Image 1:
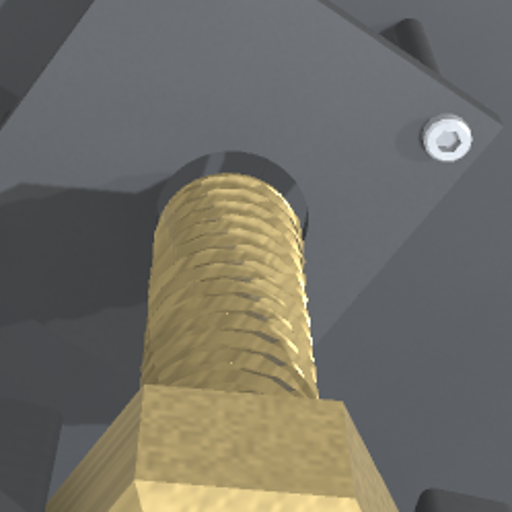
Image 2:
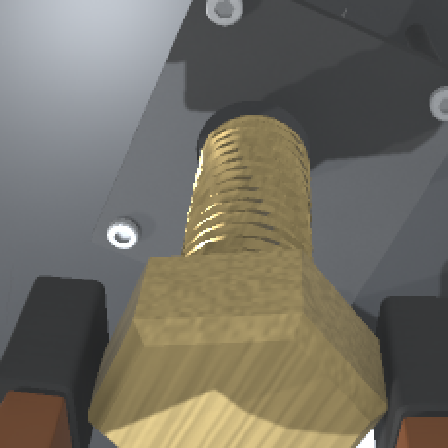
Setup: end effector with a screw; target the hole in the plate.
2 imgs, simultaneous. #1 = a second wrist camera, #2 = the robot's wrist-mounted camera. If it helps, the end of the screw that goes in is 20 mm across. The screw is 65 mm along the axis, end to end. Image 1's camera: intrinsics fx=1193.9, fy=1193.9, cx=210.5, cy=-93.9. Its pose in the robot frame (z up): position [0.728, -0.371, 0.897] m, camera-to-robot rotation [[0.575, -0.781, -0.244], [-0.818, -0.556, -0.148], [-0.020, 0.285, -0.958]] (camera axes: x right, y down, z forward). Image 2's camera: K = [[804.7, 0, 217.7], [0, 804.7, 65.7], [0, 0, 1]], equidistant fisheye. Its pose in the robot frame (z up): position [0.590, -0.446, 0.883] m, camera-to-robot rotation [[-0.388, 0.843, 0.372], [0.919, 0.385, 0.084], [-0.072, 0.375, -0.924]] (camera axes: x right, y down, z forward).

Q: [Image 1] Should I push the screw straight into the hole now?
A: Yes. It's lined up and straight, so guide it straight in.
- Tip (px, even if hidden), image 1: (228, 234)
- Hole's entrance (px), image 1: (231, 219)
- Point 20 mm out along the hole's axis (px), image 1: (231, 307)
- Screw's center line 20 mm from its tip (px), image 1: (228, 326)
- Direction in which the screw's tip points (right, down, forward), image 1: [0.02, -0.29, 0.96]
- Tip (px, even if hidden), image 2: (254, 161)
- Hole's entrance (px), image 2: (252, 152)
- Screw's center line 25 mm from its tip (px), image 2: (248, 238)
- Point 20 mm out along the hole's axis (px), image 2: (248, 210)
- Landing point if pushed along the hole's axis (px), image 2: (255, 151)
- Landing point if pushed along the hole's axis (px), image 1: (228, 220)
